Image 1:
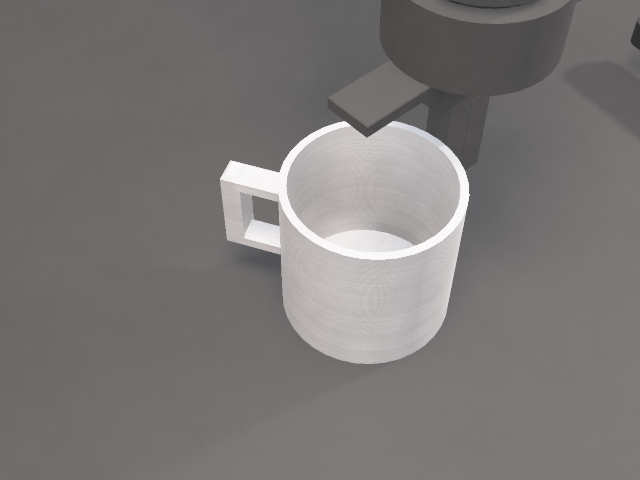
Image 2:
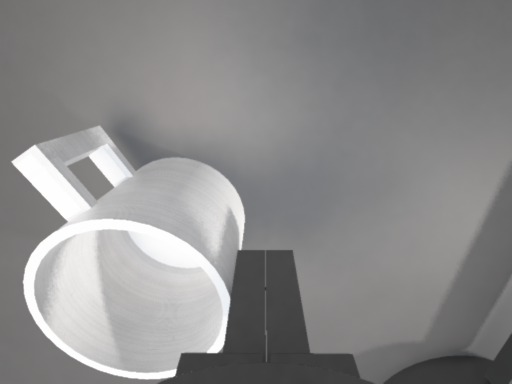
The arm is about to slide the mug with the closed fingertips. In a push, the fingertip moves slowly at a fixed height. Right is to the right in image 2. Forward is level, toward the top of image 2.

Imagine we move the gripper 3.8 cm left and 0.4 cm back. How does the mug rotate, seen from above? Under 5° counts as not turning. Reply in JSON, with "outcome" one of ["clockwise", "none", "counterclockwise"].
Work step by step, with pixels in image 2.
The push goes from (265, 258) to (185, 265).
In image 2, it goes mostly left.
The center of mass is at (159, 237). Projected to the push's height, it's at (149, 253).
The push's line passes below the center of mass.
Pushing left, below the center of mass, turns it clockwise.
Answer: {"outcome": "clockwise"}

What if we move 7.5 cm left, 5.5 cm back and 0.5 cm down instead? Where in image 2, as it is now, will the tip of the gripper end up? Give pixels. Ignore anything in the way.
(132, 330)

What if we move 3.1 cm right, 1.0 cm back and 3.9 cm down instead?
(314, 234)

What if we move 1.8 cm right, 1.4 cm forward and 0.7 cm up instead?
(306, 241)

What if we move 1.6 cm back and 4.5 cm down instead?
(264, 236)

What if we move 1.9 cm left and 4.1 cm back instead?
(228, 322)

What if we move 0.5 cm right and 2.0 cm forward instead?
(276, 221)
